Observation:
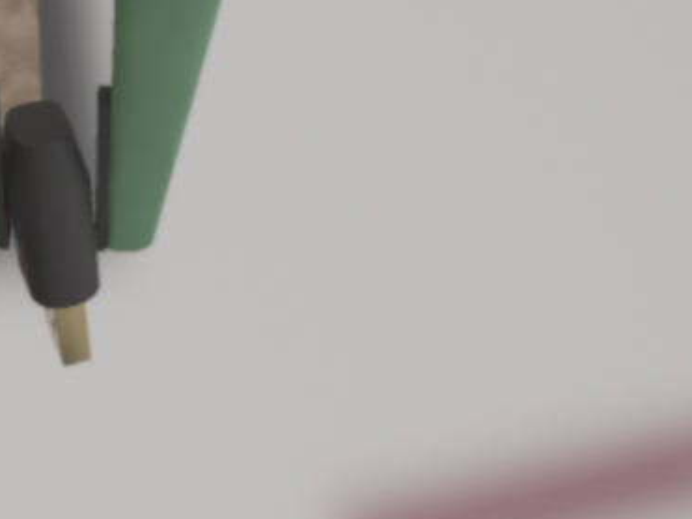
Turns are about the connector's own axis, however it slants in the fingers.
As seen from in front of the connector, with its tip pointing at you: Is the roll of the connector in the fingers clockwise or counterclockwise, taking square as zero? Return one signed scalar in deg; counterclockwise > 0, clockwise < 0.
-17.1
